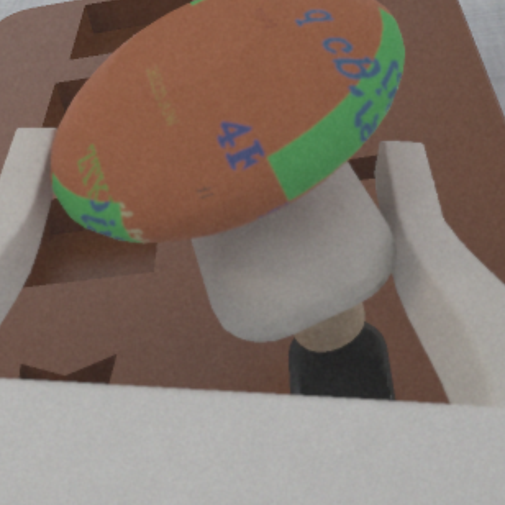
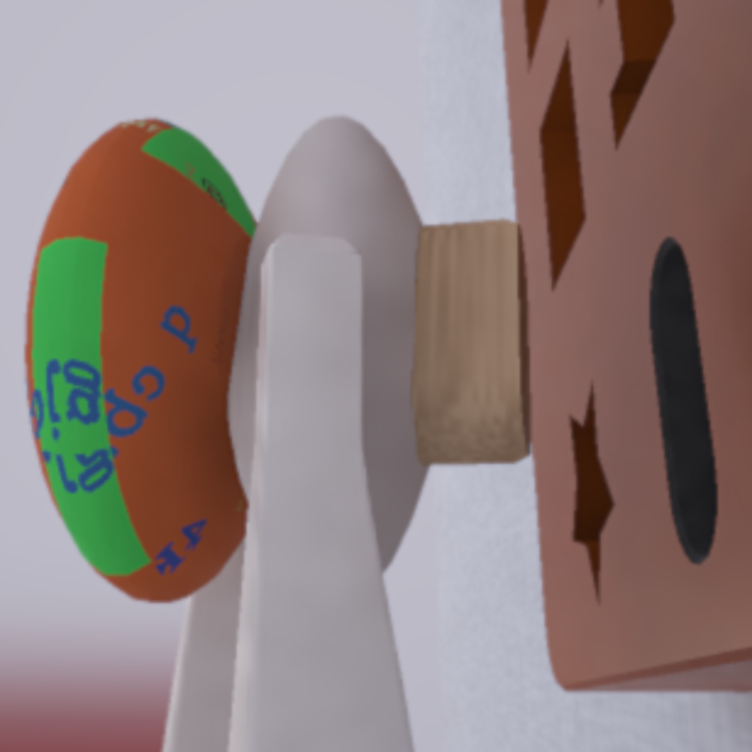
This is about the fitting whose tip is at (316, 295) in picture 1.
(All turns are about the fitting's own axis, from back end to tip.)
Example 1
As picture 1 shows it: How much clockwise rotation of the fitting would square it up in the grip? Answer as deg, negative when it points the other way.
13
